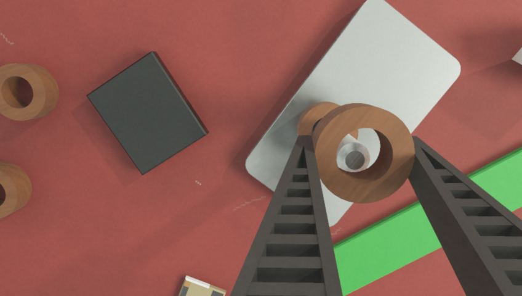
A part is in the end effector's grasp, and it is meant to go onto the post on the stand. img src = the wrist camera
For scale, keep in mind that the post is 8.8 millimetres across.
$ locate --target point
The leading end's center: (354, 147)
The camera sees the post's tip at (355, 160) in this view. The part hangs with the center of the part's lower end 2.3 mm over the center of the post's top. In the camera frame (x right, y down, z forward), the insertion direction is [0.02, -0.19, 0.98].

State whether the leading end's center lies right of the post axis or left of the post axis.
Left

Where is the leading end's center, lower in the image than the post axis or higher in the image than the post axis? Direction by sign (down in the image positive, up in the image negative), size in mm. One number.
-4
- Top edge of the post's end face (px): (355, 150)
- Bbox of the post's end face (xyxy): [345, 150, 364, 169]
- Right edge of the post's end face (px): (364, 160)
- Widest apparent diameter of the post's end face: 20 px
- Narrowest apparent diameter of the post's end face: 19 px
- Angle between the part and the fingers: 20.2°
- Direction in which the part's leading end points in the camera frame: [0.02, -0.19, 0.98]
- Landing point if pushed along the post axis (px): (352, 145)
